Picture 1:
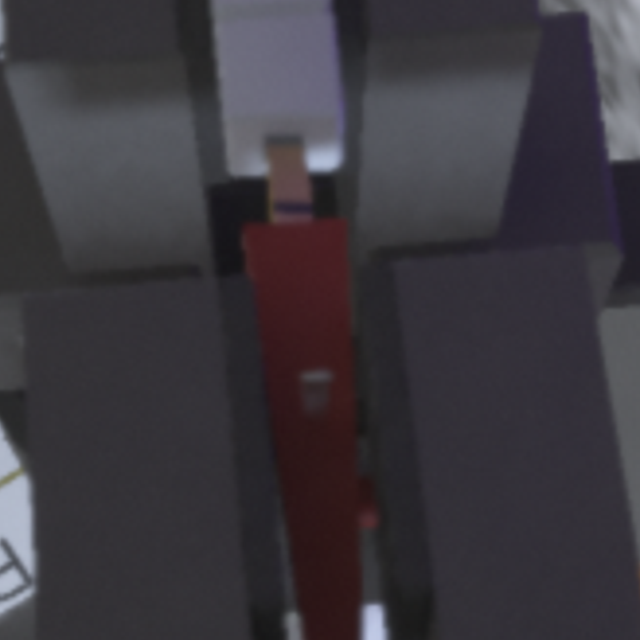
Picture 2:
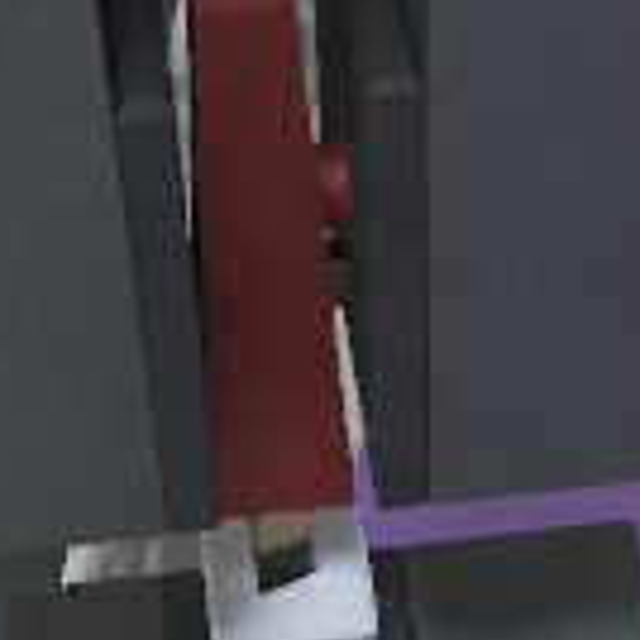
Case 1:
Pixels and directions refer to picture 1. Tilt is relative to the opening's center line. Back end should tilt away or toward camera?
away
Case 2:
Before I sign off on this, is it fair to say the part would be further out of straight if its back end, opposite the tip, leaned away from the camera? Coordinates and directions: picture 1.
No
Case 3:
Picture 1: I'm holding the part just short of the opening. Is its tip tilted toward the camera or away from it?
Away from the camera.
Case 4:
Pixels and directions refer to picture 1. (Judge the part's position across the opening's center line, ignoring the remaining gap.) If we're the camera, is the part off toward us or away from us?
toward us
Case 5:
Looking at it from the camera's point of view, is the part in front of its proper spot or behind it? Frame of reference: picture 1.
front
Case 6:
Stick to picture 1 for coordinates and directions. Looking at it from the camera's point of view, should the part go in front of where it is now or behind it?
behind
